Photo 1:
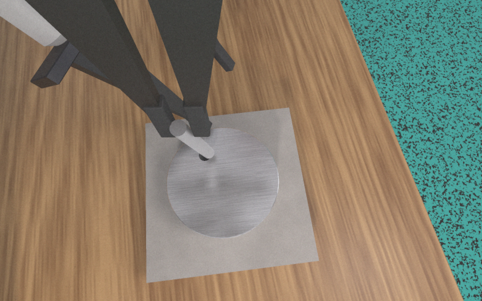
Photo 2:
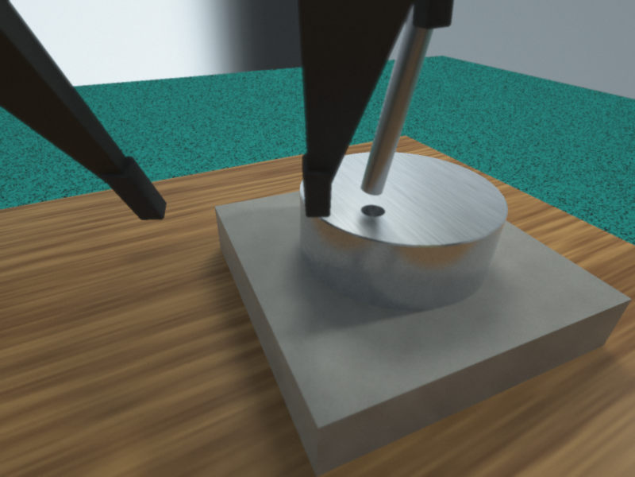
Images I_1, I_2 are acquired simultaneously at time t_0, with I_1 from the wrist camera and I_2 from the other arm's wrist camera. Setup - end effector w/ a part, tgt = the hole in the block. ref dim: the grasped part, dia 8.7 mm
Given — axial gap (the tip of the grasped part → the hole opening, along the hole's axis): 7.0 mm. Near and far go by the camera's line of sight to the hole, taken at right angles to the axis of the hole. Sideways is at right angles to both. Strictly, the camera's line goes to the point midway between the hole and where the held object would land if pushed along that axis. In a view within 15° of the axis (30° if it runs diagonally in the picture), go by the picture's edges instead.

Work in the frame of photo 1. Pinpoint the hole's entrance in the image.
(204, 155)
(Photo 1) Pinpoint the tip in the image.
(208, 152)
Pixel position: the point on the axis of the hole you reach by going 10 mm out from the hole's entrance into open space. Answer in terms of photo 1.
(203, 151)
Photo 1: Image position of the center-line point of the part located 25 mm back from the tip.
(200, 146)
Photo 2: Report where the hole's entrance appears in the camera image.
(372, 210)
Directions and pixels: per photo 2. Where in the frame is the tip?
(371, 189)
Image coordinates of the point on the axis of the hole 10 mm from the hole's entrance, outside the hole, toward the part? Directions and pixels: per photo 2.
(375, 187)
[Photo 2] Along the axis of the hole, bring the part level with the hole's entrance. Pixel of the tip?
(369, 205)
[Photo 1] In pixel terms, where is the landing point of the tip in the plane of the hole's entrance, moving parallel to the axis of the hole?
(209, 155)
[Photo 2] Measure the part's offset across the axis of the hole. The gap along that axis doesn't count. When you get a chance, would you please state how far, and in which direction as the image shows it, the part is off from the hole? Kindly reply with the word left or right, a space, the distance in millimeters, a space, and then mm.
left 1 mm
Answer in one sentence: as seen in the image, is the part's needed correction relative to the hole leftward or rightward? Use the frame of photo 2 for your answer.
Its needed correction is rightward.
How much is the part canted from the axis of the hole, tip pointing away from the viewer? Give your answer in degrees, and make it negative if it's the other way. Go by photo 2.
1
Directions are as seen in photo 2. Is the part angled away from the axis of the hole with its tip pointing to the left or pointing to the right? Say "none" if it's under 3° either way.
left
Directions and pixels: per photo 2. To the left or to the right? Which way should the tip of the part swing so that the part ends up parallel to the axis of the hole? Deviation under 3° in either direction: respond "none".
right
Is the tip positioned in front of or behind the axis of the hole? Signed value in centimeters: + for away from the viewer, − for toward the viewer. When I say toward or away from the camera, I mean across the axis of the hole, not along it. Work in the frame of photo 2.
0.4
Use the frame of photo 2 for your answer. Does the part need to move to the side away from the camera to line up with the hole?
No
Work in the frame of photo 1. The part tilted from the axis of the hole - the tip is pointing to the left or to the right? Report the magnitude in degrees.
right, 8°
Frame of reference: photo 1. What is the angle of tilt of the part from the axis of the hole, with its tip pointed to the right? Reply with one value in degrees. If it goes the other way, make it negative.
8
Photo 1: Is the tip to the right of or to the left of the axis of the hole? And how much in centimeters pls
right, 0.3 cm
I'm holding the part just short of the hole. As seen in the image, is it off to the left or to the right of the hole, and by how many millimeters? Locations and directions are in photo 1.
To the right, 3 mm
